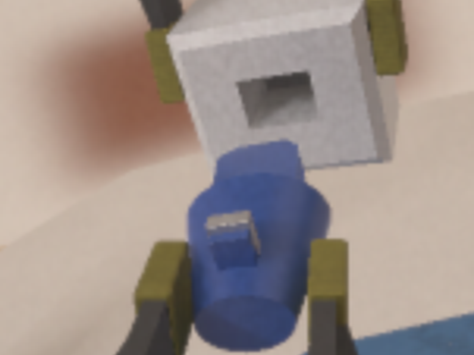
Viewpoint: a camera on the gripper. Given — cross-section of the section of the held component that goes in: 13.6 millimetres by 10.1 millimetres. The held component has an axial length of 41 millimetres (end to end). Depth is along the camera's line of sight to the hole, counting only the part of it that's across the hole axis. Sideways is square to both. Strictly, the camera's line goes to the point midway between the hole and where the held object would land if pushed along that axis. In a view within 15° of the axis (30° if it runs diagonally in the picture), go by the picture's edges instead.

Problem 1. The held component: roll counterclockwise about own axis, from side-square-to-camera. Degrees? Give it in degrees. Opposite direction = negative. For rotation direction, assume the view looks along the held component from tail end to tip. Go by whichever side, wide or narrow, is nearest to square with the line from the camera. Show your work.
Across its tip, its midline runs from (243, 161) to (289, 154)
Square to the camera, that would run from (242, 154) to (290, 160)
So it's rolled about 19° counterclockwise
Final answer: 19

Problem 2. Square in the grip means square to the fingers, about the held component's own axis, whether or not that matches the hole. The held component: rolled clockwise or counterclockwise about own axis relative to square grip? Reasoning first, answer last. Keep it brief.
Across its tip, its midline runs from (243, 161) to (289, 154)
Square in the fingers, that would run from (242, 158) to (290, 157)
So it's rolled about 9° counterclockwise
Final answer: Counterclockwise

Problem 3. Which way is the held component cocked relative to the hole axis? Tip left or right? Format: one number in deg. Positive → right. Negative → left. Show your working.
Tip at (266, 157)
30 mm back along its center line: (251, 271)
If it were straight, that would be at (228, 261)
The difference has a component of 25.1 px right
At about 6.79 px/mm, that's 25.1 / 6.79 = 3.7 mm
Its tail end leans asin(3.7 / 30) = 7° that way, so its tip points left
Final answer: -7

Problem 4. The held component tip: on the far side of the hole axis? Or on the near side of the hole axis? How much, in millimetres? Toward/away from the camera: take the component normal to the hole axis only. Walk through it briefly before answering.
Tip at (266, 157), hole at (278, 100)
Gap along the axis ≈ 15.6 mm
Pushed straight in, it lands at (282, 116)
Its miss has a component of 13.4 px to the far side
Scale that way ≈ 4.59 px/mm
Offset = 13.4 / 4.59 = 2.9 mm
Final answer: 2.9 mm to the far side

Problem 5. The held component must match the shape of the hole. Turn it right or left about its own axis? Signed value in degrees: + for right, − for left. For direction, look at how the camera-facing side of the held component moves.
-2

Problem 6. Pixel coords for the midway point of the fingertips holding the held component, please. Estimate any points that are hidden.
(252, 277)

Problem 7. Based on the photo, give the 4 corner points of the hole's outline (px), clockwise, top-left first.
(235, 81), (308, 70), (320, 120), (249, 129)

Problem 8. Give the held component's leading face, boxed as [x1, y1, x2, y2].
[239, 139, 293, 175]

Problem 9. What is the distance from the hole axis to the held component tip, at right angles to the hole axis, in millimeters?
3.4
